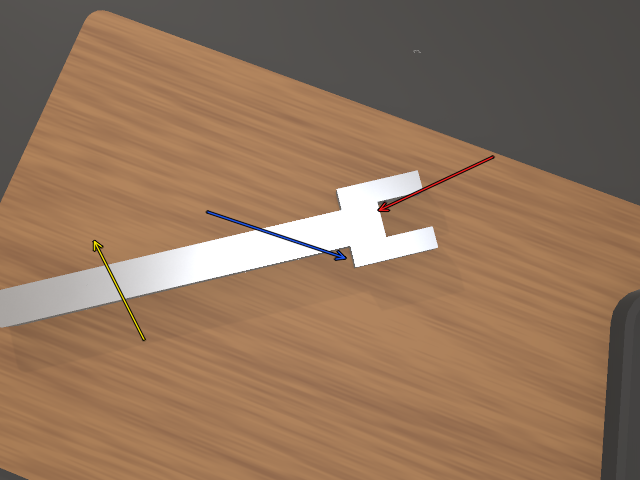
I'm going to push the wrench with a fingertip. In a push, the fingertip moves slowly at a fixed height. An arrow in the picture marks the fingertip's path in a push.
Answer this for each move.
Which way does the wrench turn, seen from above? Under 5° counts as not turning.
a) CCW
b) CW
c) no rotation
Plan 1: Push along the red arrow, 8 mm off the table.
c
